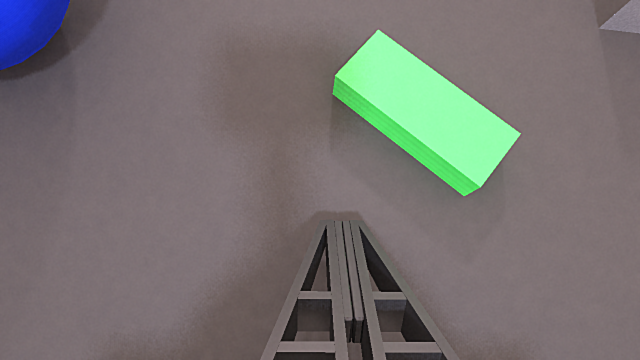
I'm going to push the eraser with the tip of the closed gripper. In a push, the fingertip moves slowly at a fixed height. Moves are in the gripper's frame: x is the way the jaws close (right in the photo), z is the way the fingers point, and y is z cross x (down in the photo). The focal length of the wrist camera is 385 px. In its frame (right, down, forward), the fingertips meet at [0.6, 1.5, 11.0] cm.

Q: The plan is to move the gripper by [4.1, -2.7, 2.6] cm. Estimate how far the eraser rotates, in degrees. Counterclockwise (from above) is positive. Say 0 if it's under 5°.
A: 45
